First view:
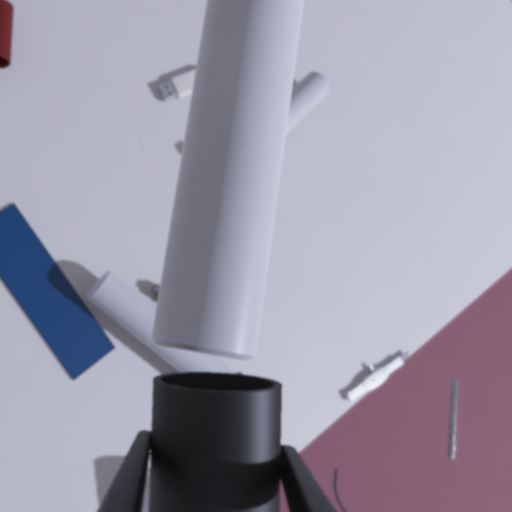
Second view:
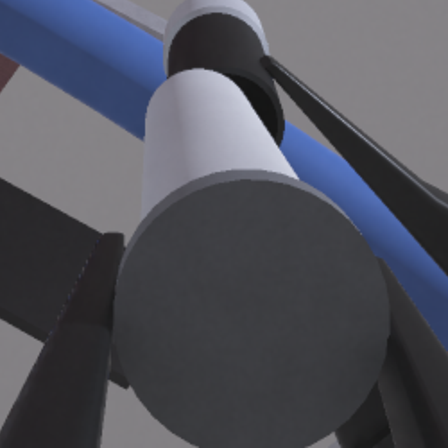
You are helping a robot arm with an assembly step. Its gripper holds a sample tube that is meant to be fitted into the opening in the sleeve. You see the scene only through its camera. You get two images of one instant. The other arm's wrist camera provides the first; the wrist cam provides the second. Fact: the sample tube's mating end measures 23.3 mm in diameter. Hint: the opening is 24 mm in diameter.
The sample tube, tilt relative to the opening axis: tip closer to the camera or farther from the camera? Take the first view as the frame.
Closer

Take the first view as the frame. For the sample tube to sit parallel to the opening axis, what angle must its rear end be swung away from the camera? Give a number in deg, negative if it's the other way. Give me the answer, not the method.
-7

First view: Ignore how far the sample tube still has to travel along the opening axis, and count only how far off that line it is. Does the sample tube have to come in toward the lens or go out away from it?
in

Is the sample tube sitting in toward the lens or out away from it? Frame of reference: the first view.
out

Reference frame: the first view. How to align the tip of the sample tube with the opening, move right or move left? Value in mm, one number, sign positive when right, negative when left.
3.4

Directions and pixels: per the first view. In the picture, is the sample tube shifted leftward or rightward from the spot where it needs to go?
It's shifted leftward.

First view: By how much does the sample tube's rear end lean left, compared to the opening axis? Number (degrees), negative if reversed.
-7

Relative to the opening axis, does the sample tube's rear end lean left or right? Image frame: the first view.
Right
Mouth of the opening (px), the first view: [216, 380]
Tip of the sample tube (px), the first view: [202, 352]
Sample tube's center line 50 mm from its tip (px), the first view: [234, 140]
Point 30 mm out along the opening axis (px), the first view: [220, 238]
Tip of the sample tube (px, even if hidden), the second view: [198, 121]
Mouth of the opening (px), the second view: [224, 124]
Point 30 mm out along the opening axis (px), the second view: [231, 175]
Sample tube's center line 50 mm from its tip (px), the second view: [211, 169]
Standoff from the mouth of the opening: 5.1 mm
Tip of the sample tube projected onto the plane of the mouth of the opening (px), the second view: [197, 114]
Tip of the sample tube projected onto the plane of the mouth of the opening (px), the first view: [201, 376]

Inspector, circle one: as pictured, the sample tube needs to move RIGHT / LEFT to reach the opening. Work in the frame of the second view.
Right

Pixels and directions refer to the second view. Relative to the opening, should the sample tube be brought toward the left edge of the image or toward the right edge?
It should be brought toward the right edge.
